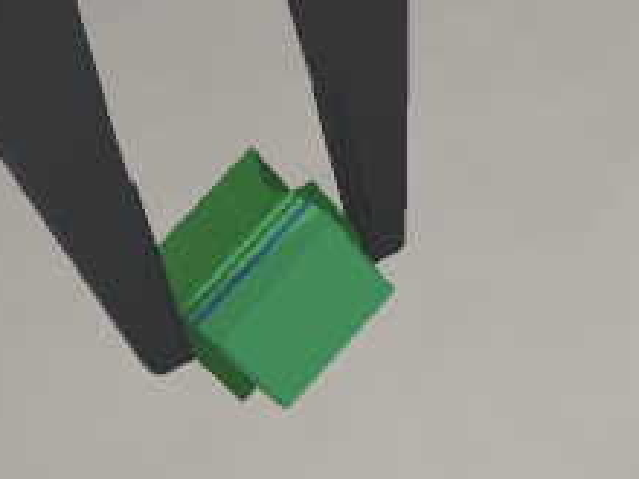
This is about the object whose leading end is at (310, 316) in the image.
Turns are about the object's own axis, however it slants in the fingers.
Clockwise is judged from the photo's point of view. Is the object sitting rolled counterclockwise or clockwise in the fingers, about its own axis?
counterclockwise

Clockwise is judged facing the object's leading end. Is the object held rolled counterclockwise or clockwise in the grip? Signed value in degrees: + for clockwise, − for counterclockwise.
-23

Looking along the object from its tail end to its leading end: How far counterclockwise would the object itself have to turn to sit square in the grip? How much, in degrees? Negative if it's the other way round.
23
